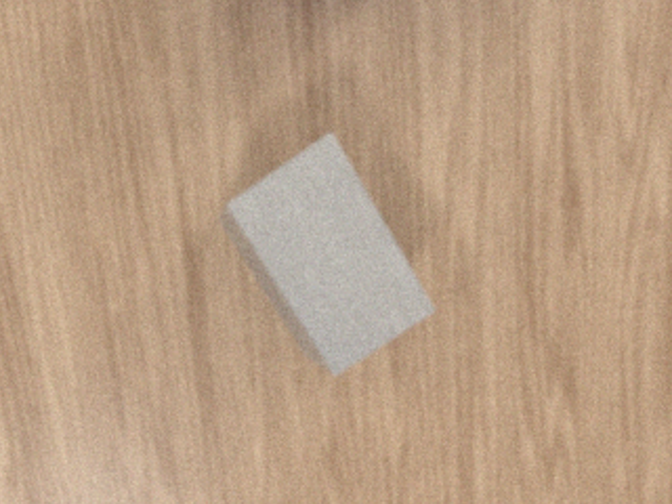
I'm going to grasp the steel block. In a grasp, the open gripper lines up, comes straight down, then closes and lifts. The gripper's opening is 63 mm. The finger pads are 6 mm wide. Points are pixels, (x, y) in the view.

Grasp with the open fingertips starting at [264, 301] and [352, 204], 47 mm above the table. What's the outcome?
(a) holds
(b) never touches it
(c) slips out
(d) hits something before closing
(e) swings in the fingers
d
